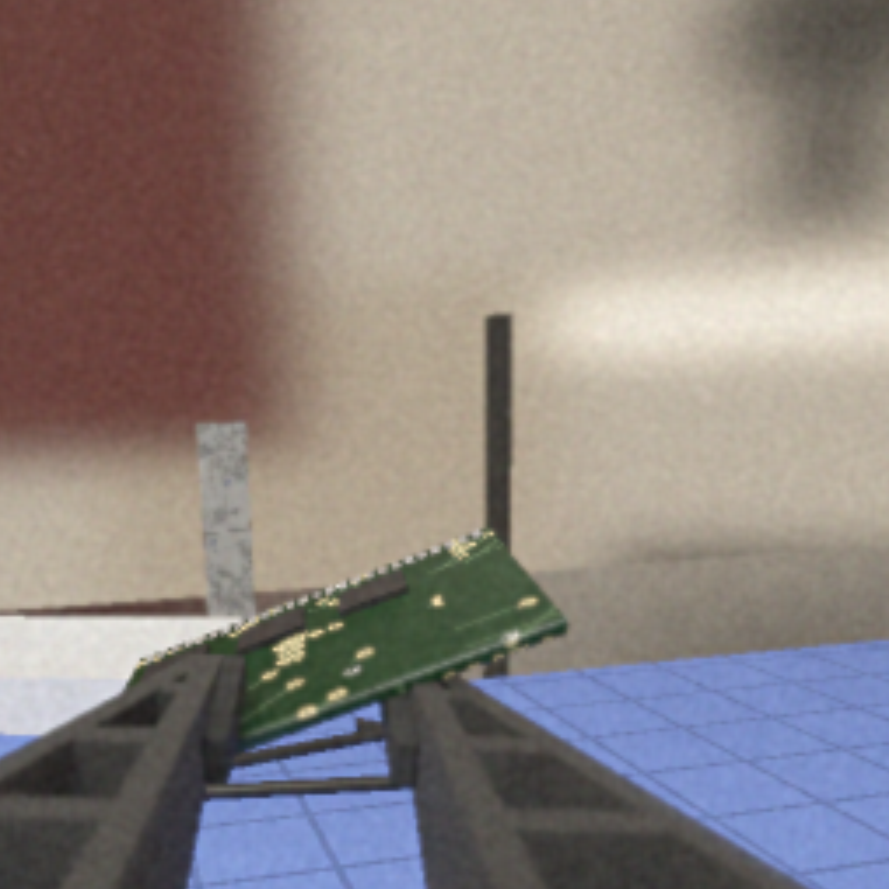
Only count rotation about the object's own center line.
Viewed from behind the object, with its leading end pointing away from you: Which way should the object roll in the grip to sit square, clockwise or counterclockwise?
Clockwise
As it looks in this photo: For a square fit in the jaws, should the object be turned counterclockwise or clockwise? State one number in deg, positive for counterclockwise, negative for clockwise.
-23
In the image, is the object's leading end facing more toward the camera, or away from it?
Away
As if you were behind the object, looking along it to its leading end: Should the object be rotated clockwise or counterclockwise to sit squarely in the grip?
Clockwise
